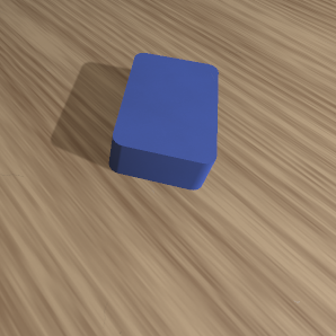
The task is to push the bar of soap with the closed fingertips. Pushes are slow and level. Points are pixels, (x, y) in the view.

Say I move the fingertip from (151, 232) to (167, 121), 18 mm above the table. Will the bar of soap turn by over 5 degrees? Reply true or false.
false
